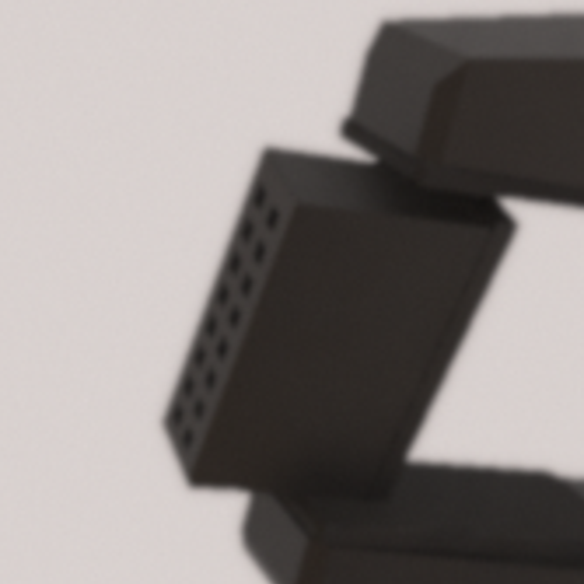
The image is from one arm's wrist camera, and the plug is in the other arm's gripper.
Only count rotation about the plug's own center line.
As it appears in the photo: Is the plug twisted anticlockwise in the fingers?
no
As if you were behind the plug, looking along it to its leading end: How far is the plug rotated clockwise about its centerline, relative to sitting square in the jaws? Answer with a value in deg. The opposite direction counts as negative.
-14
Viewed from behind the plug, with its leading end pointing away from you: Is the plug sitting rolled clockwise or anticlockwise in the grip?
anticlockwise
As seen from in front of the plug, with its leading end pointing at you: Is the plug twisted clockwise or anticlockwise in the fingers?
clockwise
